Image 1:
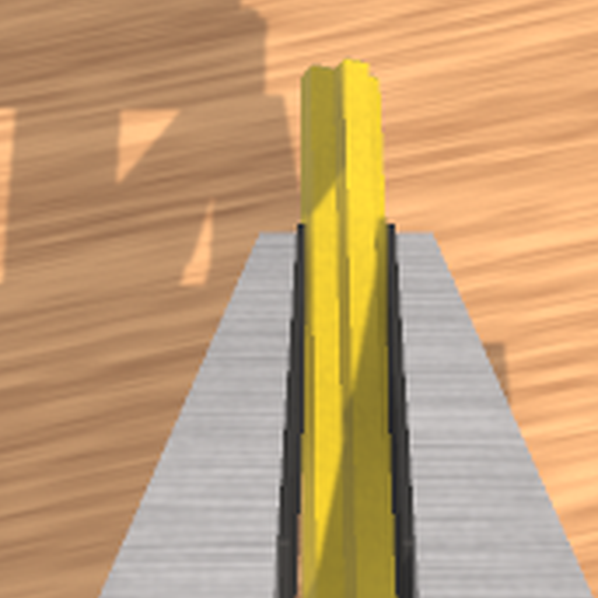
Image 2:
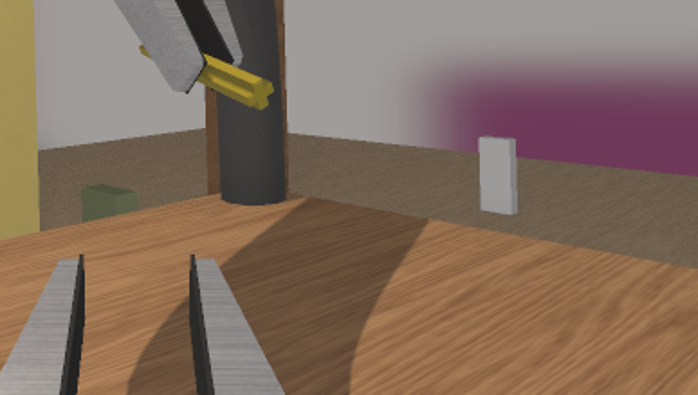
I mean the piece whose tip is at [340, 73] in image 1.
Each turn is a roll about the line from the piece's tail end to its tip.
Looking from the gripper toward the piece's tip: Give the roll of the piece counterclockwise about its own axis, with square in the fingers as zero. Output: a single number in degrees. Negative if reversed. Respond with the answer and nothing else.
-24.5

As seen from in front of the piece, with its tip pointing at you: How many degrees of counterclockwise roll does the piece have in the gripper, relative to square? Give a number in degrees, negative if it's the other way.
24.5
